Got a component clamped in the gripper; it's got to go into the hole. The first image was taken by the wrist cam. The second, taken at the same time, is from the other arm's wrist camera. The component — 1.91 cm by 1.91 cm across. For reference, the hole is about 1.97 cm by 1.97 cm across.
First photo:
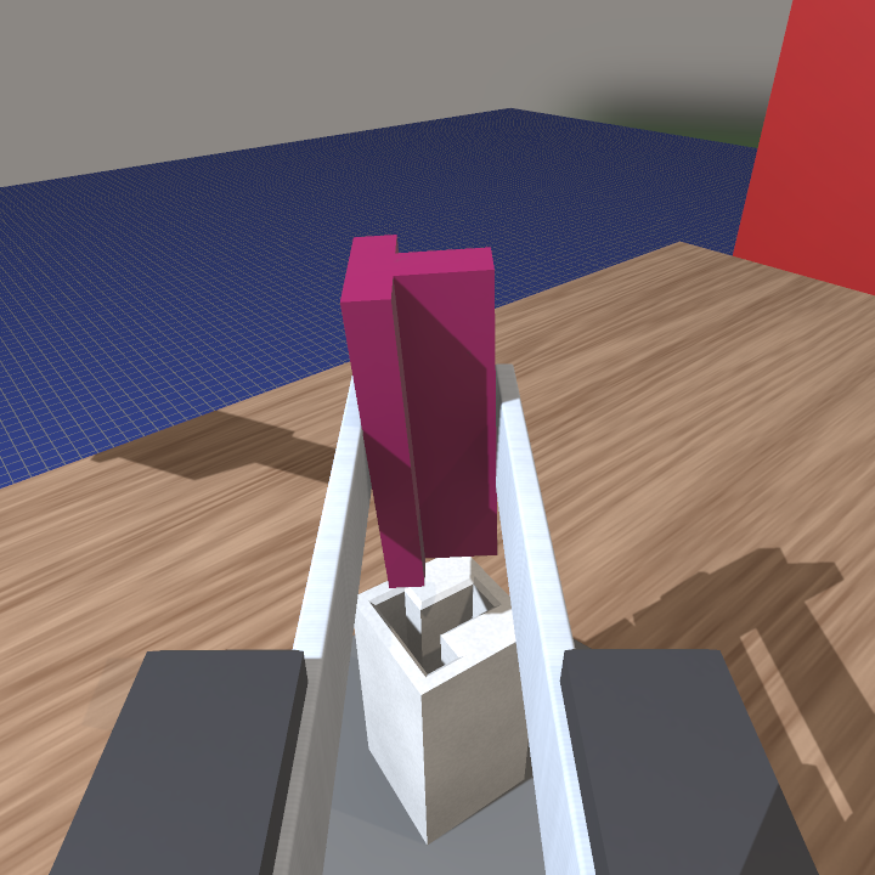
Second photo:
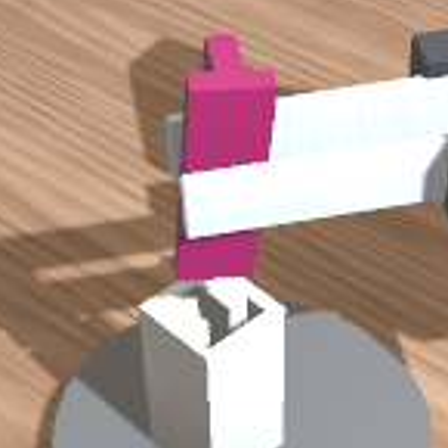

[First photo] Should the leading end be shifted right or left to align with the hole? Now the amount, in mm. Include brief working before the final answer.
Leading end at (443, 543), hole at (443, 612)
Gap along the axis ≈ 18.3 mm
Pushed straight in, it lands at (444, 612)
Its miss has a component of 1.0 px right
Scale that way ≈ 5.08 px/mm
Offset = 1.0 / 5.08 = 0.2 mm
Answer: 0.2 mm left

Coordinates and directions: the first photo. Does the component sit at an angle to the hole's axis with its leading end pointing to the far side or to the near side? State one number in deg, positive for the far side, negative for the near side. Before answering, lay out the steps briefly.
If it were straight, the component would be seen about 47° from end-on
It's seen about 42° from end-on
Its rear end leans 47 - 42 = 5° to the near side, so its leading end points to the far side
Answer: 5

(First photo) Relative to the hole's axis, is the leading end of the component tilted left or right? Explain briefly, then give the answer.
Leading end at (443, 543)
50 mm back along its center line: (422, 295)
If it were straight, that would be at (441, 280)
The difference has a component of 18.6 px left
At about 7.24 px/mm, that's 18.6 / 7.24 = 2.6 mm
Its rear end leans asin(2.6 / 50) = 3° that way, so its leading end points right
Answer: Right

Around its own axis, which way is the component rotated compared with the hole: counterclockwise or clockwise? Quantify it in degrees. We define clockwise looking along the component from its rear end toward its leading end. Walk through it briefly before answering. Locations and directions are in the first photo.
Across its leading end, its midline runs from (391, 546) to (496, 540)
Matched to the hole, that would run from (398, 567) to (486, 520)
So it's rolled about 33° clockwise
Answer: 33 deg clockwise

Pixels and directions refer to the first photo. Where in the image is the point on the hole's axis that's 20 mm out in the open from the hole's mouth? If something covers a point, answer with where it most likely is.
(442, 536)

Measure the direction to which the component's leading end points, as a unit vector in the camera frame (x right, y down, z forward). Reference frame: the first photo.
[0.06, 0.77, 0.64]

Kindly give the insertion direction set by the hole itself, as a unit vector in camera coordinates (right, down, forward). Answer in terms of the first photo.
[0.01, 0.83, 0.56]

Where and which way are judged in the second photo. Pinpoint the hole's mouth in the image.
(211, 307)

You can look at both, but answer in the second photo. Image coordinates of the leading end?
(209, 252)

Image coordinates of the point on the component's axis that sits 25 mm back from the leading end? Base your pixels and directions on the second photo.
(216, 171)

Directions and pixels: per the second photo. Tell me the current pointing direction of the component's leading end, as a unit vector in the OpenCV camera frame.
[-0.05, 0.59, 0.81]

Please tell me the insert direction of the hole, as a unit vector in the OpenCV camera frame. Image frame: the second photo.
[0.05, 0.62, 0.78]

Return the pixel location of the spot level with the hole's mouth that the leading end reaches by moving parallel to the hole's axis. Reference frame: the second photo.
(211, 306)
